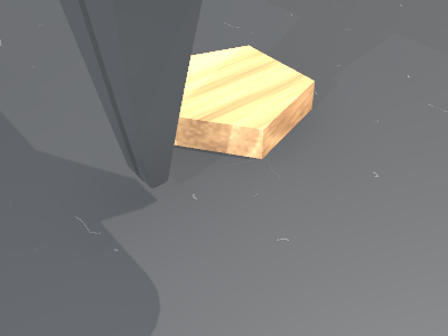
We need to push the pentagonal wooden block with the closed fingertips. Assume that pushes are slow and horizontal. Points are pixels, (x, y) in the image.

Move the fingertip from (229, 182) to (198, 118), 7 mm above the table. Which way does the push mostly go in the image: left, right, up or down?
up

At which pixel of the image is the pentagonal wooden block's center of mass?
(228, 97)

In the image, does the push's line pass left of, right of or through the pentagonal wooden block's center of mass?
Left of it

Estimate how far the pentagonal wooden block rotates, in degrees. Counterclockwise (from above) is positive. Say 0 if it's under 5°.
-24
